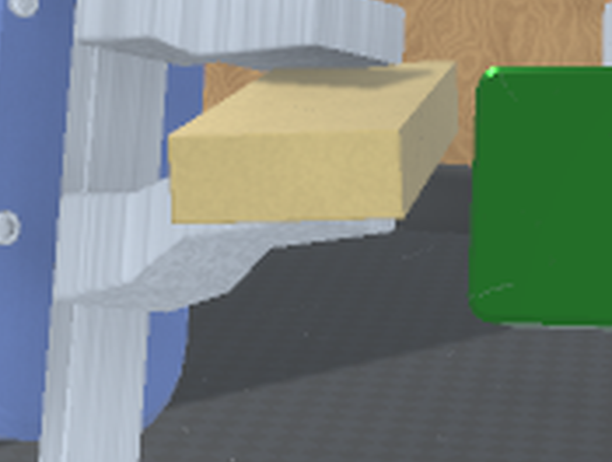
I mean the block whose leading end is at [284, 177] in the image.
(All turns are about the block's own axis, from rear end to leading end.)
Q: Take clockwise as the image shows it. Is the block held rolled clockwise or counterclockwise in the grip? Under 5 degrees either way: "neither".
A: neither
